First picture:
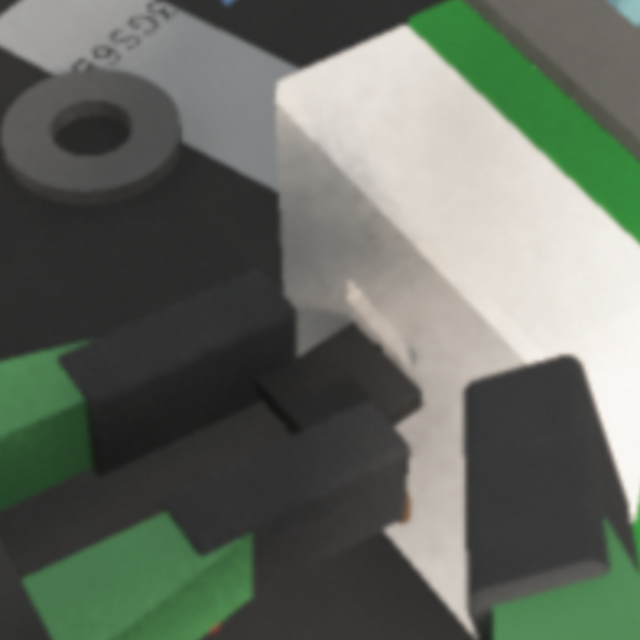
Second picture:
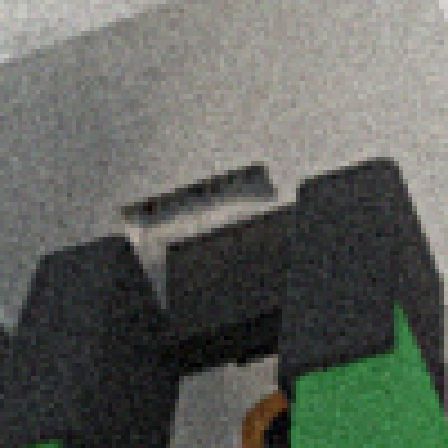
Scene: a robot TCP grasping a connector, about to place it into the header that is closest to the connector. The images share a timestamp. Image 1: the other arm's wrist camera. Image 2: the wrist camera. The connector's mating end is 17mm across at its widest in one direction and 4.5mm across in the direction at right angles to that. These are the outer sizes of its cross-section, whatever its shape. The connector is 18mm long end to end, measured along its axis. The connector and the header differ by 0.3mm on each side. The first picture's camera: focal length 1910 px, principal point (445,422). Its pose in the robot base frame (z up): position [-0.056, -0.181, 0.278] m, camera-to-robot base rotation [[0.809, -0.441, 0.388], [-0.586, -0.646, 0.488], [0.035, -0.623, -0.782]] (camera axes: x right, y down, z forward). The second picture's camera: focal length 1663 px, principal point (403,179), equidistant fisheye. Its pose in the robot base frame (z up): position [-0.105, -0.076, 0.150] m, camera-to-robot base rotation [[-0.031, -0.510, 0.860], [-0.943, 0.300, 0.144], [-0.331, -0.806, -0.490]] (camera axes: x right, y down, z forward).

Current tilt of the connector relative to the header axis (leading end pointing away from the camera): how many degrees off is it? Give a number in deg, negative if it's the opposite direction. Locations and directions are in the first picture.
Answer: -3.2

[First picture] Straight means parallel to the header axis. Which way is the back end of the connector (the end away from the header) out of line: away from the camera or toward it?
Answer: Away from the camera

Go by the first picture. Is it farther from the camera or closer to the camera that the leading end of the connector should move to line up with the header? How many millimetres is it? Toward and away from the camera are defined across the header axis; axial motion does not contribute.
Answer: Closer, 2.2 mm

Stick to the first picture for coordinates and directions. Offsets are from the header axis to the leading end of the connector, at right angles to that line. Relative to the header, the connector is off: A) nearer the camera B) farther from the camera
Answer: B

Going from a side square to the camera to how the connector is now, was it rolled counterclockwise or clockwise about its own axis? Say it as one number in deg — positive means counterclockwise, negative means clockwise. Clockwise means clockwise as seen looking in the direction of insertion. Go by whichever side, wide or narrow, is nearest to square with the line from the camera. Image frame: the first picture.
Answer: 31.3

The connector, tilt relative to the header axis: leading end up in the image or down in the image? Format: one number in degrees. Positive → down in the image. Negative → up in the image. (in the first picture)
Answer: -5.8

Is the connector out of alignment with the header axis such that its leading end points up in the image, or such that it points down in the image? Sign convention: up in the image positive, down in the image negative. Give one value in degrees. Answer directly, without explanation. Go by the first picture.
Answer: 5.8

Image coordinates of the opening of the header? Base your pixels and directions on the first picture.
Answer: (380,324)

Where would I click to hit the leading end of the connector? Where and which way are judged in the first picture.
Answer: (388,363)

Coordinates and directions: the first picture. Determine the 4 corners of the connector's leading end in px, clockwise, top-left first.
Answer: (353,319), (423,390), (424,407), (355,337)

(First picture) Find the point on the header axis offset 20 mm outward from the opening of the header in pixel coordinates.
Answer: (266,383)

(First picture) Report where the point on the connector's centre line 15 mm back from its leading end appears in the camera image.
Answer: (308,416)

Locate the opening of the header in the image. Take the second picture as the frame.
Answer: (197,203)

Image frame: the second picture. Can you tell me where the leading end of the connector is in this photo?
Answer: (241,234)

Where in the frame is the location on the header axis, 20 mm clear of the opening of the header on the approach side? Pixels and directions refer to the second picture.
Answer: (182,307)

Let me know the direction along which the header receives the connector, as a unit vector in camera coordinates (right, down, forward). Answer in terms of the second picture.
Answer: [-0.03, -0.51, 0.86]

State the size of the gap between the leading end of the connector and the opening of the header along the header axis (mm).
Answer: 0.8 mm

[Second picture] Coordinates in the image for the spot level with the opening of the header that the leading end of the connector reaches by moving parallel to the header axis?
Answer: (242,231)

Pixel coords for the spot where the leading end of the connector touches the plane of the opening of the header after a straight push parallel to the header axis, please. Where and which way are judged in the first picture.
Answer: (392,361)

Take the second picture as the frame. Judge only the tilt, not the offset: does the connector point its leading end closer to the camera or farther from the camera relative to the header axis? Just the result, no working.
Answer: Closer
